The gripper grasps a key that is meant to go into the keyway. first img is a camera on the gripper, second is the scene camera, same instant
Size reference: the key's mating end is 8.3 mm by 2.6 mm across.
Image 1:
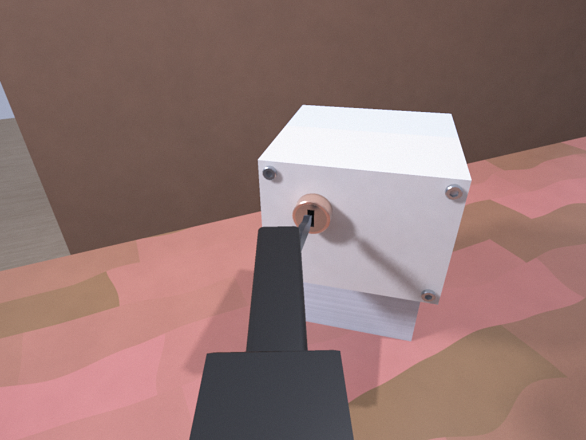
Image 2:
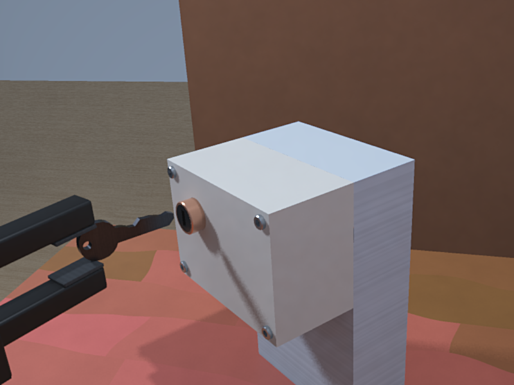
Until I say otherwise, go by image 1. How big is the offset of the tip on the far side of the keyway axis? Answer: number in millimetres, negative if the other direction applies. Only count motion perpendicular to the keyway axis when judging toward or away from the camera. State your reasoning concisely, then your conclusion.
Image 1: tip at (308, 217), keyway at (310, 218)
Image 2: tip at (172, 214), keyway at (183, 218)
Let g be the gap along the axis, d the offset away from image 1's camera, and s the offset to the right in image 1
s ≈ -1.1 mm
In image 1 it looks 0.0 mm out along the axis: 0.56 g + 0.83 d = 0.0
In image 2 it looks 4.5 mm out along the axis: 0.92 g + 0.29 d - 0.28 s = 4.5
Solving: g = 5.8 mm, d = -3.9 mm
Answer: -3.9
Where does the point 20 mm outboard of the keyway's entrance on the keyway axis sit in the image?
(300, 244)
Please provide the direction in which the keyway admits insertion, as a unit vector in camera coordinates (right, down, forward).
[0.26, -0.52, 0.82]
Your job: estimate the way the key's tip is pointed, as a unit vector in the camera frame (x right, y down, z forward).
[0.26, -0.52, 0.82]
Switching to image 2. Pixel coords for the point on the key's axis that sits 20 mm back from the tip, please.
(134, 227)
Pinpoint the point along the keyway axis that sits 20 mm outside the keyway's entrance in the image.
(147, 231)
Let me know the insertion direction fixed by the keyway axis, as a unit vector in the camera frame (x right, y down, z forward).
[0.81, -0.28, 0.51]
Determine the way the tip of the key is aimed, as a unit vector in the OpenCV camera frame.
[0.81, -0.28, 0.51]
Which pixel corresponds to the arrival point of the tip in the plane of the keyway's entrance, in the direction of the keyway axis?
(183, 211)
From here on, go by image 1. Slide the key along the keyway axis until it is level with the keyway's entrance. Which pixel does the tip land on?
(311, 210)
